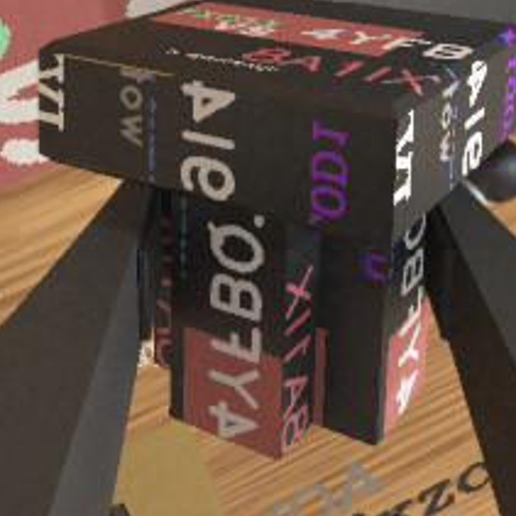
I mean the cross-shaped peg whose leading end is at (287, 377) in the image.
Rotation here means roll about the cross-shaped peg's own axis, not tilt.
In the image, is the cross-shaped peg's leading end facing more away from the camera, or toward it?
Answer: Away
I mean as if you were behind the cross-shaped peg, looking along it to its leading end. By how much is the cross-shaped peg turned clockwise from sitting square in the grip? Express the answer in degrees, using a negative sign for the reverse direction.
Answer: 29.9
